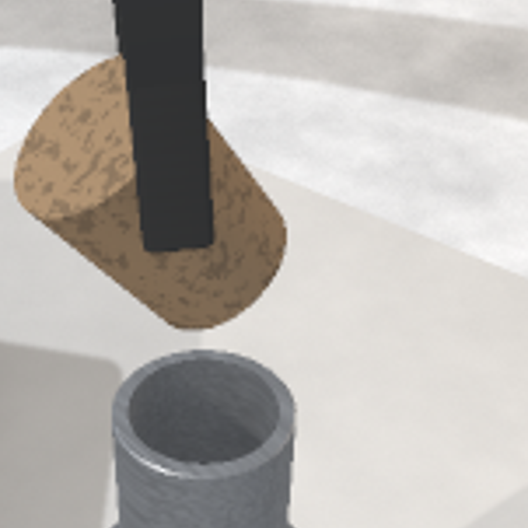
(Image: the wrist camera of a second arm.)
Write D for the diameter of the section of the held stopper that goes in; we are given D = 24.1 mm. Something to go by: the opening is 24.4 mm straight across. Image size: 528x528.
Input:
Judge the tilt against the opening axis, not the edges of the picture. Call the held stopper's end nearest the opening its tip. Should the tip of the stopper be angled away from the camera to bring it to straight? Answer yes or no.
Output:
no
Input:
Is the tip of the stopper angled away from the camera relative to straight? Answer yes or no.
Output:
yes
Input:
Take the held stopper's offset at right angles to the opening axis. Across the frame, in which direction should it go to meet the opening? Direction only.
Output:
left
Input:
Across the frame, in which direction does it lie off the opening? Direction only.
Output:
right
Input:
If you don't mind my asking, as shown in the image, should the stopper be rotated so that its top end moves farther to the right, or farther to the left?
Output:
Its top end should move 33° farther to the right.
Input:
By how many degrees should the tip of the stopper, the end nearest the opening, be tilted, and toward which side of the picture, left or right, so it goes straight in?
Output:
33° to the left
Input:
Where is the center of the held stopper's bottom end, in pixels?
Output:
(217, 262)
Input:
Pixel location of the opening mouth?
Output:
(203, 409)
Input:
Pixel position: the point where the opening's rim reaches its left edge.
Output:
(128, 408)
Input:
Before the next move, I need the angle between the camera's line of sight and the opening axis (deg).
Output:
46°
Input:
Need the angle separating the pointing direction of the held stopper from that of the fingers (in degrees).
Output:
34°
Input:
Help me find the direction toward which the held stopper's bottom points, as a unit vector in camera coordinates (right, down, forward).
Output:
[0.54, 0.45, 0.71]
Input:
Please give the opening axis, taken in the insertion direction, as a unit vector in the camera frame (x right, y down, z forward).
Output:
[0.00, 0.71, 0.71]
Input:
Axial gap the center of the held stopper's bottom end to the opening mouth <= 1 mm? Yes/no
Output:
no
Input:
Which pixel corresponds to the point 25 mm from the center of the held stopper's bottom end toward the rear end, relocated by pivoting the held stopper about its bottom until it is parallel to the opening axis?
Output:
(219, 106)
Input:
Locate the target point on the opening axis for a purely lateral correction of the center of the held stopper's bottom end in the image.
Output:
(204, 262)
